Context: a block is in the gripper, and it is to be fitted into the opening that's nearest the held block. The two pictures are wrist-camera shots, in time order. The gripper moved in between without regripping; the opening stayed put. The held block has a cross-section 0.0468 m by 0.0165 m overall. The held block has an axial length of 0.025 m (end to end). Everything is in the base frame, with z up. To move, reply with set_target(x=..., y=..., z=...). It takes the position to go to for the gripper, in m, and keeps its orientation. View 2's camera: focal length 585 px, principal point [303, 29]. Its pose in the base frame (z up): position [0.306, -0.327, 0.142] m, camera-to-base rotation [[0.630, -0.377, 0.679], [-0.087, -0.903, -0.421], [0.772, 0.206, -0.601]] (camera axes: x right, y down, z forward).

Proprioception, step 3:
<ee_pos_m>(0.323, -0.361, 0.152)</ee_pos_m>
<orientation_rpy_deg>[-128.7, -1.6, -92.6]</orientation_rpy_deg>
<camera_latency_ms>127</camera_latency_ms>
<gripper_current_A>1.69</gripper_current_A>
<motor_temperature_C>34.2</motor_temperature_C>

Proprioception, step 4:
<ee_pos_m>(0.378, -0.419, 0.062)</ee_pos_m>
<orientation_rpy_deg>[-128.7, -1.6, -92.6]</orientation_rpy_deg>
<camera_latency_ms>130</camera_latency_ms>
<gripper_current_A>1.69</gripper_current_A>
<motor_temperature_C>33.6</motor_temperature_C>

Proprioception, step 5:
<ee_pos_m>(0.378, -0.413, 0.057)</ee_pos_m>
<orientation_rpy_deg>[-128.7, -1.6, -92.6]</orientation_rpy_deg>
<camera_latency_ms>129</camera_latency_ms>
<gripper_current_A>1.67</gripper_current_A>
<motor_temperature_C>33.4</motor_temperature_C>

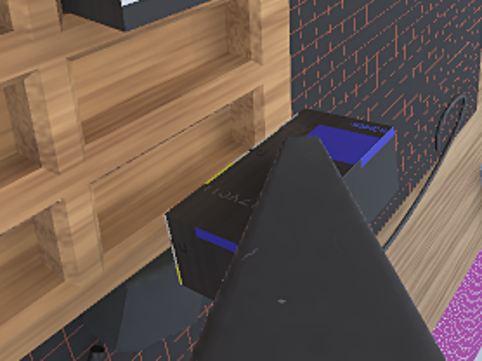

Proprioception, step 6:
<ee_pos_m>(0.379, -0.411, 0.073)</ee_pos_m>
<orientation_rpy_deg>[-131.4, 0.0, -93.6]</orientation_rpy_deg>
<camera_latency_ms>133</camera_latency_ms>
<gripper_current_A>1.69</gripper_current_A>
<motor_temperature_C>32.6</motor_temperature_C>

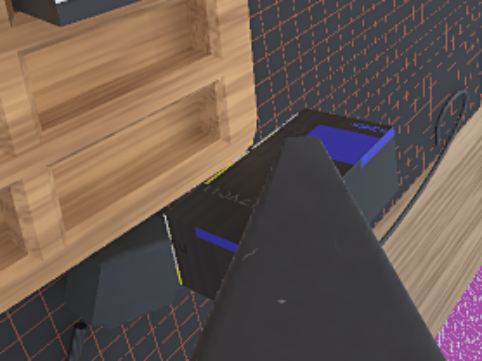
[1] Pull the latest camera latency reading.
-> 133 ms

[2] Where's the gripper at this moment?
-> (0.379, -0.411, 0.073)

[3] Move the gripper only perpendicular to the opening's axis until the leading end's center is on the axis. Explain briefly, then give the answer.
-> Now at (0.379, -0.411, 0.073)
Move by (-0.005, 0.000, 0.000)
x: 0.379 - 0.005 = 0.374
y: -0.411 + 0.000 = -0.411
z: 0.073 + 0.000 = 0.073
Answer: set_target(x=0.374, y=-0.411, z=0.073)
